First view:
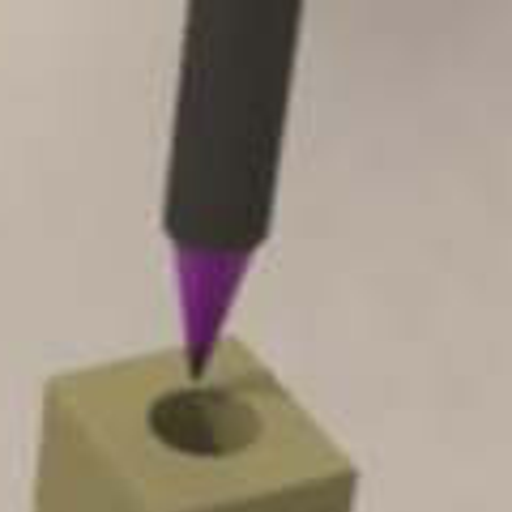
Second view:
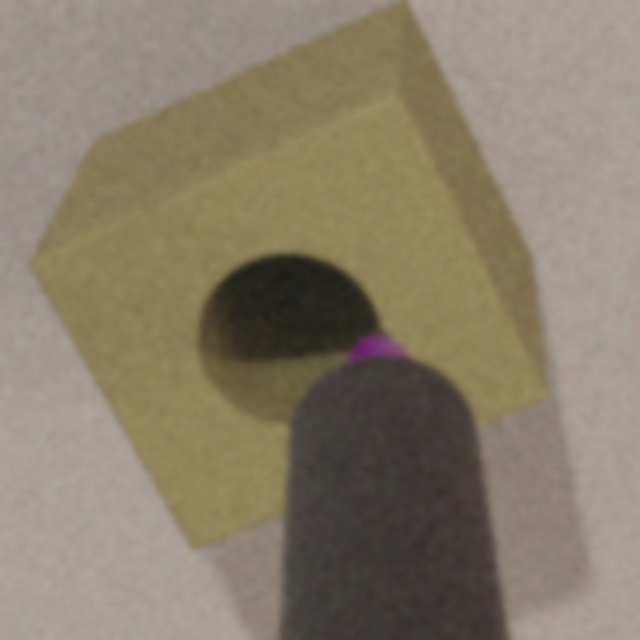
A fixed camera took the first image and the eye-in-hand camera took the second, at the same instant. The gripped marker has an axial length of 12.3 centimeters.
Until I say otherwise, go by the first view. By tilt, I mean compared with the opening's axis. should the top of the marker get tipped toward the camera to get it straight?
yes

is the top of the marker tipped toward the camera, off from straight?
no

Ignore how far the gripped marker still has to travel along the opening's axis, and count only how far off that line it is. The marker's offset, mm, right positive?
-2 mm

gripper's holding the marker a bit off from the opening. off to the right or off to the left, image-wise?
to the left

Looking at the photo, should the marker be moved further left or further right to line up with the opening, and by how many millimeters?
Further right, 2 mm

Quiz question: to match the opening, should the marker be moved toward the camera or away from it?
Toward it

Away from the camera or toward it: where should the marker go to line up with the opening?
Toward it

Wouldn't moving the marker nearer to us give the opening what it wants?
Yes
